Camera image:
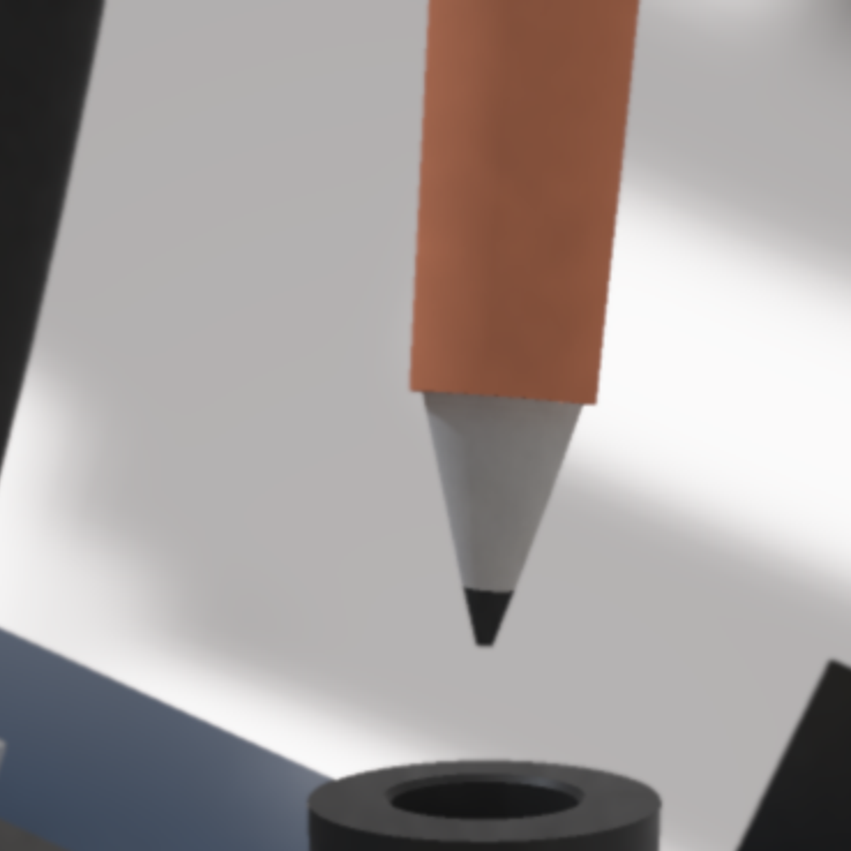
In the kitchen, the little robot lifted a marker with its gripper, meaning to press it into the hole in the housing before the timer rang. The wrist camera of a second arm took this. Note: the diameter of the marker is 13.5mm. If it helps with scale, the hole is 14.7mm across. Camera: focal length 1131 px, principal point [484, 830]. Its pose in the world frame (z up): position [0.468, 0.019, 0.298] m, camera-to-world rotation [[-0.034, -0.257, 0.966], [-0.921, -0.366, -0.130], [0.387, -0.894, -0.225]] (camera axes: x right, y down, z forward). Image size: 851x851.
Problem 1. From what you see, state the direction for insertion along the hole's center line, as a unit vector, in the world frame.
[0.00, -0.39, -0.92]

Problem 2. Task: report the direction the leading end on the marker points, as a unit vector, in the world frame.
[0.09, -0.32, -0.94]

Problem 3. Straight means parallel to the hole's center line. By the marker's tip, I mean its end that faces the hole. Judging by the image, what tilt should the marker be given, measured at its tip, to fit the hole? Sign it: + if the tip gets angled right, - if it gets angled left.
4°

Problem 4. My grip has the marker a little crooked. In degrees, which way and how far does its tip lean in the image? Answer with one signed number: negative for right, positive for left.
4°

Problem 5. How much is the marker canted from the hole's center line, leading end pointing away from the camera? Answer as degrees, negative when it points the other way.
5

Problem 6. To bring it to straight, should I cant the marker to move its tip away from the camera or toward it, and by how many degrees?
Tip toward the camera, 5°

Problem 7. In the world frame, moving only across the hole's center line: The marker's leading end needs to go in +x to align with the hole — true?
No

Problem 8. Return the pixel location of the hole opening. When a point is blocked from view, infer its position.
[484, 794]

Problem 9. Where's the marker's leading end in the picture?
[484, 645]

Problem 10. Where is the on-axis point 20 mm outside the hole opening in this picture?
[484, 528]

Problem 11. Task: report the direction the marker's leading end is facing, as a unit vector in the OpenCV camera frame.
[-0.08, 0.94, 0.34]

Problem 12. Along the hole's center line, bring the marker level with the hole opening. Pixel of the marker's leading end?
[484, 790]

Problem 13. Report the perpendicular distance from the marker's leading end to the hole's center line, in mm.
2
